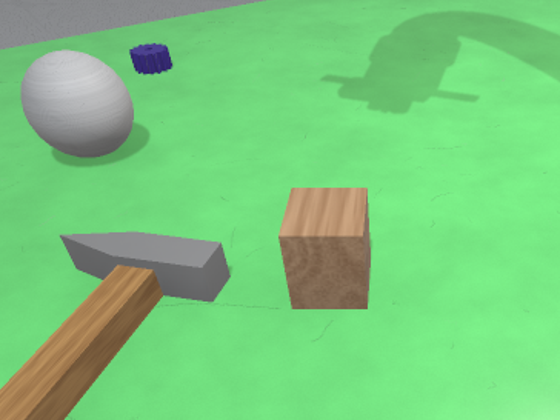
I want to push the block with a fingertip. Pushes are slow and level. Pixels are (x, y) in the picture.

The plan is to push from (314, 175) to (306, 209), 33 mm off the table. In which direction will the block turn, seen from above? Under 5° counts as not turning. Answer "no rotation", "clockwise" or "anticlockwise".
anticlockwise

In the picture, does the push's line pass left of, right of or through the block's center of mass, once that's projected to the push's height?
Left of it

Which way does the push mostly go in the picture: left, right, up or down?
down
